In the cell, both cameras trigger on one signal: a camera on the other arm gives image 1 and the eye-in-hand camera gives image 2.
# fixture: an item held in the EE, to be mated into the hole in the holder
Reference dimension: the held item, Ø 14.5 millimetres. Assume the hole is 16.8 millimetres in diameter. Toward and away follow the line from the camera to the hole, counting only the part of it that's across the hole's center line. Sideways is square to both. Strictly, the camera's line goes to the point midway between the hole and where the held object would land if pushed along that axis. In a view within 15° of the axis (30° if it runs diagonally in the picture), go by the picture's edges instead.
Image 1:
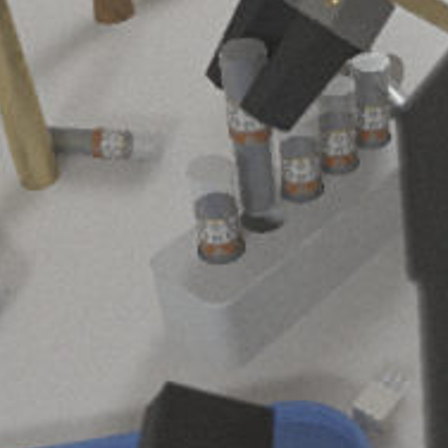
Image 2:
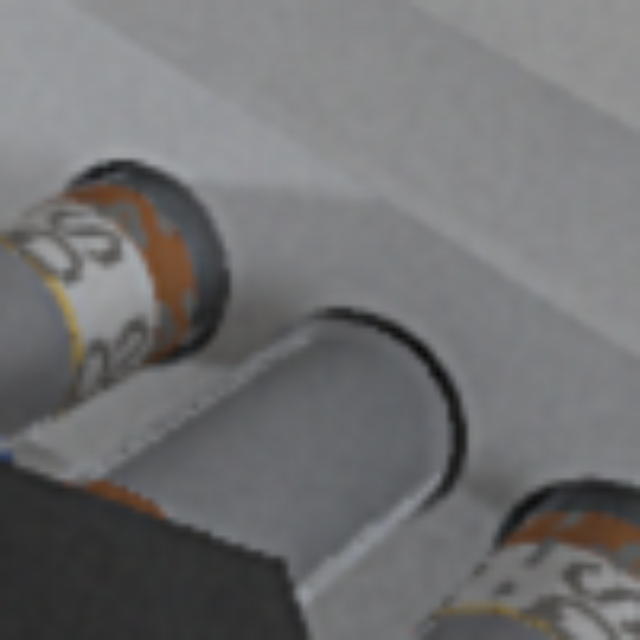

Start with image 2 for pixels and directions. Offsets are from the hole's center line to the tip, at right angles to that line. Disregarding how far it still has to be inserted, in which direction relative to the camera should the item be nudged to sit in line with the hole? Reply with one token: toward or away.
away
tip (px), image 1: (258, 204)
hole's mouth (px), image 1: (263, 217)
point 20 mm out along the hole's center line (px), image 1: (258, 173)
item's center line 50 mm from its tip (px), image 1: (245, 85)
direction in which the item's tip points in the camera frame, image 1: [0.05, 0.84, 0.55]
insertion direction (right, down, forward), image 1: [0.05, 0.84, 0.55]
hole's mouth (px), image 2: (355, 418)
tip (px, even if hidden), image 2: (357, 414)
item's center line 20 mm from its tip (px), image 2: (214, 521)
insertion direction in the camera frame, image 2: [0.62, -0.26, 0.74]
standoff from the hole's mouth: 4 mm
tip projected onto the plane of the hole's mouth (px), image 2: (381, 397)
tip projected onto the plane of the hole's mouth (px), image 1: (259, 213)

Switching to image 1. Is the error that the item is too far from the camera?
Yes

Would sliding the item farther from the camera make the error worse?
Yes
